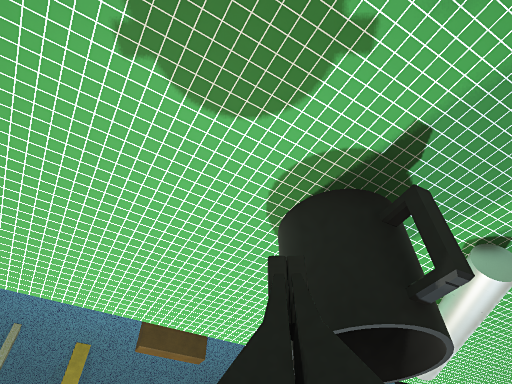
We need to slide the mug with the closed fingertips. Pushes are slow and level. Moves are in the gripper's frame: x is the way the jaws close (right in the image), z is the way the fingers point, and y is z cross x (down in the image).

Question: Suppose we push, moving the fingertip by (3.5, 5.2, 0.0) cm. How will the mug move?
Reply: It slides along with almost no turn.

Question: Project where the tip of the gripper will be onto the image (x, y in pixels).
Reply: (351, 323)
